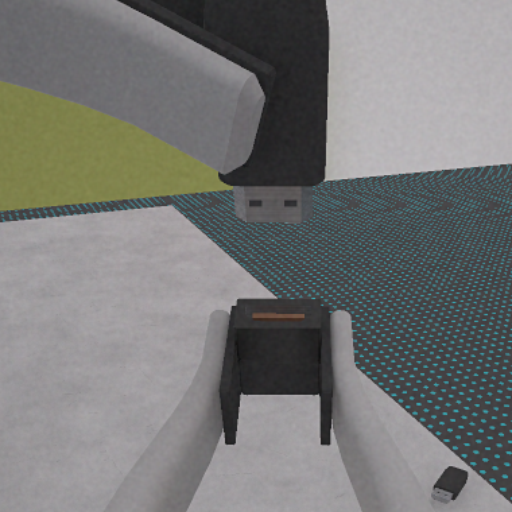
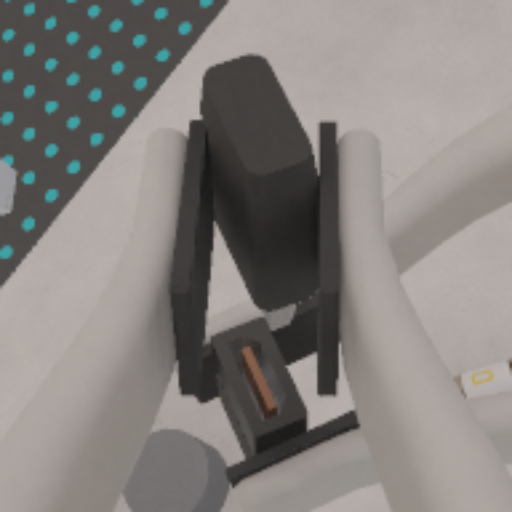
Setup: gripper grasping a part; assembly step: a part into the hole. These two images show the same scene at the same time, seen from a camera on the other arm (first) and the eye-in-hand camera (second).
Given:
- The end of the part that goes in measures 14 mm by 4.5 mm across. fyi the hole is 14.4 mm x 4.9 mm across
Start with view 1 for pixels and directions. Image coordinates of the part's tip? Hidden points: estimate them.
(274, 215)
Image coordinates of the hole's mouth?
(278, 313)
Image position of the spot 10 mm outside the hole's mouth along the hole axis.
(276, 278)
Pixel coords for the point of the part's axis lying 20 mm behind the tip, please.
(270, 112)
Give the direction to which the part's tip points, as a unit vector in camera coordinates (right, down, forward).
[-0.01, 0.66, 0.75]
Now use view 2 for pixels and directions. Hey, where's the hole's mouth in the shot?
(258, 375)
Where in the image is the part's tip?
(267, 283)
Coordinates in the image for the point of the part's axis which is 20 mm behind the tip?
(262, 204)
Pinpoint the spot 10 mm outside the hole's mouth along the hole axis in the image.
(256, 346)
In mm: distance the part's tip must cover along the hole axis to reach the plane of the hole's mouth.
27.0 mm
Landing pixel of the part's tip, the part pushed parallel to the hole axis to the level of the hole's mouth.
(272, 369)
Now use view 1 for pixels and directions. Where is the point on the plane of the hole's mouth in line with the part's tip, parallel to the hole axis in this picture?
(278, 320)
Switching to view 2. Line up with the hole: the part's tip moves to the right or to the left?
Left
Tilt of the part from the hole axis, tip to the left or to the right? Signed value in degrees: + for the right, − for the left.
0.0
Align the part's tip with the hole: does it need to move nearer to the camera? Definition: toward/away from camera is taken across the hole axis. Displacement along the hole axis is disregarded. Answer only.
Yes
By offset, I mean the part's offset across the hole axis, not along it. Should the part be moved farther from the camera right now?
No
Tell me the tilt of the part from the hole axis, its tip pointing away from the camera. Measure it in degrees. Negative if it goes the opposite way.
0.0
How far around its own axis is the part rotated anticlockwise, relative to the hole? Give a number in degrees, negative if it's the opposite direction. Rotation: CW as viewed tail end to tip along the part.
0.0
